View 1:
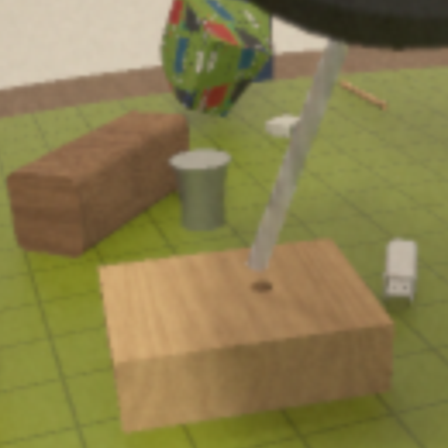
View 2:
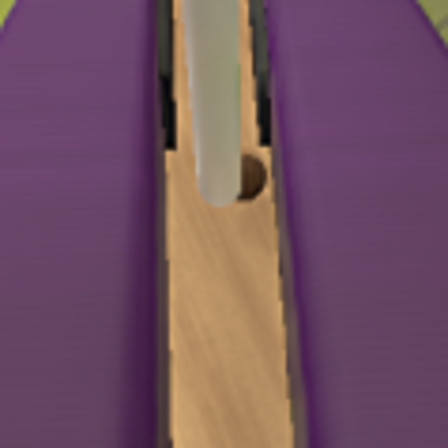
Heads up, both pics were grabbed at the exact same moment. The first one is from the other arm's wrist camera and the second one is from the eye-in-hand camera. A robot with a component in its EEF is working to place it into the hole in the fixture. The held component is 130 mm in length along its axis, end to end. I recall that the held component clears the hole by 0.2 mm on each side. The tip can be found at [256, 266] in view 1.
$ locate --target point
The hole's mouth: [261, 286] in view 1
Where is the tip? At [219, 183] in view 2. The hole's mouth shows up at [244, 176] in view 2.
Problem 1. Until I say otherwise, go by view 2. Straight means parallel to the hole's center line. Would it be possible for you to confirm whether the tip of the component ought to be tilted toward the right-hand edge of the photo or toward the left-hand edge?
It ought to be tilted toward the right-hand edge.

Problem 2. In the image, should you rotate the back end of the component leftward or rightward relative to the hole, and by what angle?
Leftward, 20°

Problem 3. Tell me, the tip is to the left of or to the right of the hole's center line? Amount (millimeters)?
left, 0.8 mm

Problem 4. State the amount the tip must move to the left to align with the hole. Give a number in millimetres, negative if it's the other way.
-0.8

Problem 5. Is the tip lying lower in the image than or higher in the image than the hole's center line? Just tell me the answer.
lower

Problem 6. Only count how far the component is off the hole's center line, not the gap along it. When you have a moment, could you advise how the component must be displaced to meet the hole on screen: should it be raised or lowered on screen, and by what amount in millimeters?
Raised, 3.1 mm
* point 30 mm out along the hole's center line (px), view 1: [259, 200]
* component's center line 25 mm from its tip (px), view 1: [281, 197]
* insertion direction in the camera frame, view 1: [0.00, 0.83, 0.55]
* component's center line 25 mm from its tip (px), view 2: [216, 123]
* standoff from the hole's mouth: 8.7 mm
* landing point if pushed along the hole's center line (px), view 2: [239, 199]
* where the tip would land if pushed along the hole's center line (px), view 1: [257, 290]

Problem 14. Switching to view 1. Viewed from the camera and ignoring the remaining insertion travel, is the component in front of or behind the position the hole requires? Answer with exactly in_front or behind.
in_front

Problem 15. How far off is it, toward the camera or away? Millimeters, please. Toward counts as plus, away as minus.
+2.9 mm
